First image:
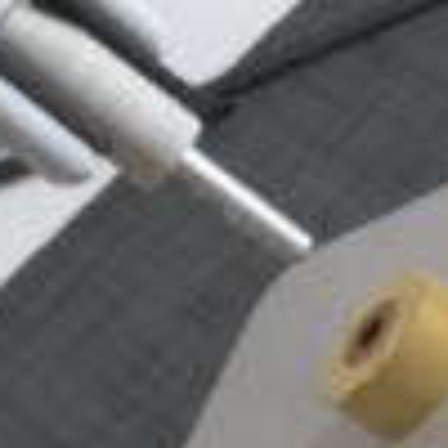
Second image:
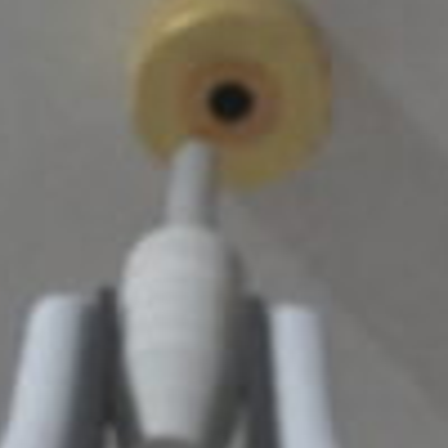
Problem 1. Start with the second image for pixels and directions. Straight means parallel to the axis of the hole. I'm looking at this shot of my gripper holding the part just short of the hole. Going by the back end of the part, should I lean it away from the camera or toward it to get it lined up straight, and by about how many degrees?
Toward the camera, 2°

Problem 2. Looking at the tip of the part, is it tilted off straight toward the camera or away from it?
Toward

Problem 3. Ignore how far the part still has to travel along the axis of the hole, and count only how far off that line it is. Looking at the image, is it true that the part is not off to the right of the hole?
Yes

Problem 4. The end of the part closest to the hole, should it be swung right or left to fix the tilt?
It should be swung left.

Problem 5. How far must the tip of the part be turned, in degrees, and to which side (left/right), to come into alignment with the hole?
2 degrees, left

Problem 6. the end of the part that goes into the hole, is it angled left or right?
right
